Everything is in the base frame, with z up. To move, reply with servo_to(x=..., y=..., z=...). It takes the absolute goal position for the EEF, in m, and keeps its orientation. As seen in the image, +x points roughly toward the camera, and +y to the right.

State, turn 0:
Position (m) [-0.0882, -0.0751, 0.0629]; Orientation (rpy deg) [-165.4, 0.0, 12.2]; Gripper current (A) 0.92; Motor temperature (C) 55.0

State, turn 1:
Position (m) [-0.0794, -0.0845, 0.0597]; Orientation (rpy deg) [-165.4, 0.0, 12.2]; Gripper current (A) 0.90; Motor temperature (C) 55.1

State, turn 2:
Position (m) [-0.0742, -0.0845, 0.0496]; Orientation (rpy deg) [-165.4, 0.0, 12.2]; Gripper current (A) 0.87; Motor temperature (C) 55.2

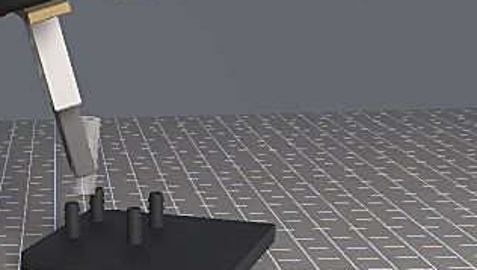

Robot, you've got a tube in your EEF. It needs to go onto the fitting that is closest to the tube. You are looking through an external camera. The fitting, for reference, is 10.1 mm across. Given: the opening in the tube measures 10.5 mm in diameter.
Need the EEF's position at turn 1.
[-0.0794, -0.0845, 0.0597]
